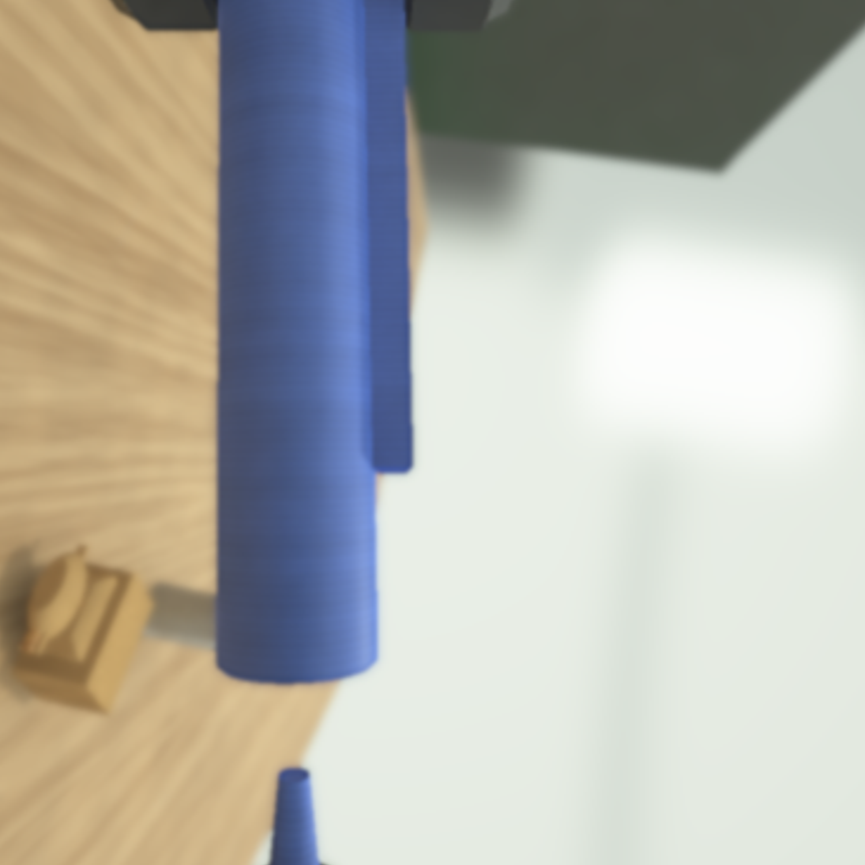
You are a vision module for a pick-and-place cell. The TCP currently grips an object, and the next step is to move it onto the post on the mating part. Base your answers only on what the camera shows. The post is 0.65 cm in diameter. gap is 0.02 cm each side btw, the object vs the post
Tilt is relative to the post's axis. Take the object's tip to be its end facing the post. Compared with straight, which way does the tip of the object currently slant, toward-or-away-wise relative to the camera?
Toward the camera

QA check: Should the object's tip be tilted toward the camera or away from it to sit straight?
The tip should be tilted 6° away from the camera.
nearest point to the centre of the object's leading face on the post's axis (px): [294, 664]
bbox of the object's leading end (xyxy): [215, 646, 379, 687]
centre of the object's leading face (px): [298, 664]
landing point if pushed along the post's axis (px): [297, 774]
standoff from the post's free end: 6.3 mm
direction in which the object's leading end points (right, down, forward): [0.02, 0.99, -0.12]

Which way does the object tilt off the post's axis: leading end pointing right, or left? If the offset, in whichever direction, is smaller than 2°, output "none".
none
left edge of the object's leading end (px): [215, 667]
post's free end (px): [294, 774]

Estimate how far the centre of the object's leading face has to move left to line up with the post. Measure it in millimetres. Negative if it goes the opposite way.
0.2
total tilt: 6°
